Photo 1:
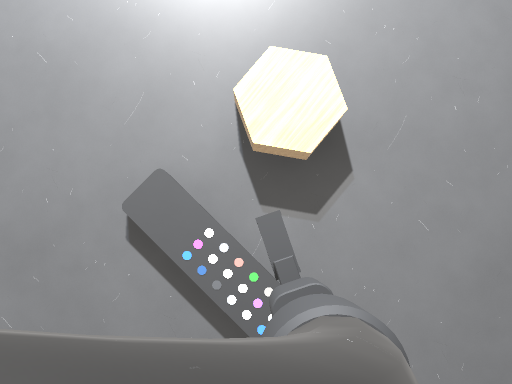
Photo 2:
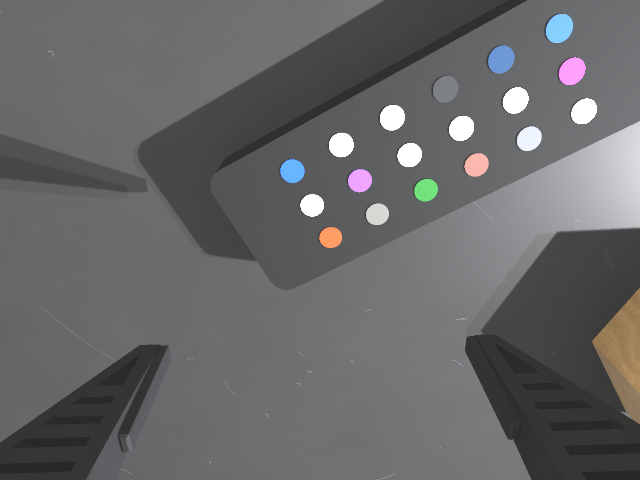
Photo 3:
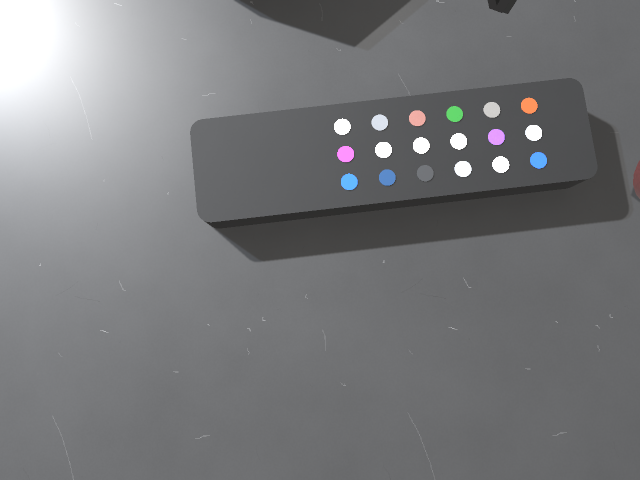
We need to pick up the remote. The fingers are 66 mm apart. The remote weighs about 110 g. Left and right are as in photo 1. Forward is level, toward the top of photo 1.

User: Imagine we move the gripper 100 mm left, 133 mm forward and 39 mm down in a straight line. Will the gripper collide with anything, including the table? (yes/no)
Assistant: no
